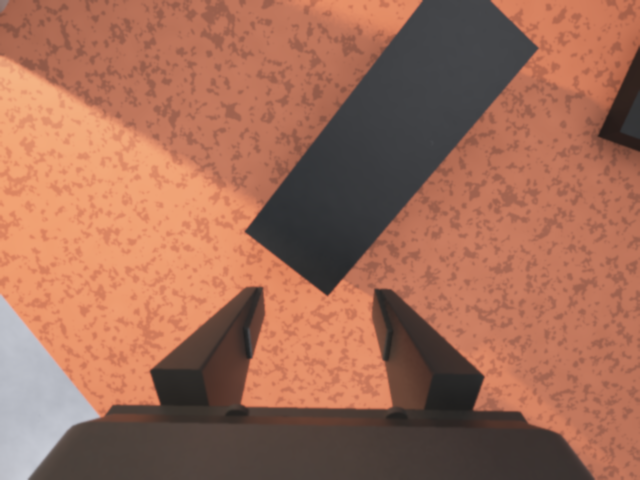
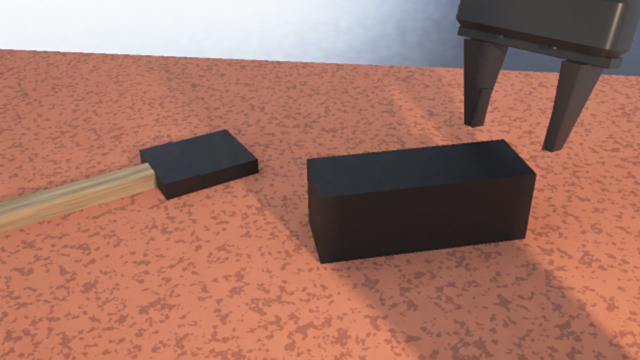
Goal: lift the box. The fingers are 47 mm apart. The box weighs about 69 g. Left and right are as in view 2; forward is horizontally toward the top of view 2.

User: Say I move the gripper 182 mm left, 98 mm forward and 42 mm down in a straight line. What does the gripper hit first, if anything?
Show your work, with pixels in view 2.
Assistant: Path of the gripper's tip: (510, 137) to (248, 133)
Height above the table: 48 mm to 6 mm
After 18 mm, a finger hits the box at (512, 148).
Answer: The box
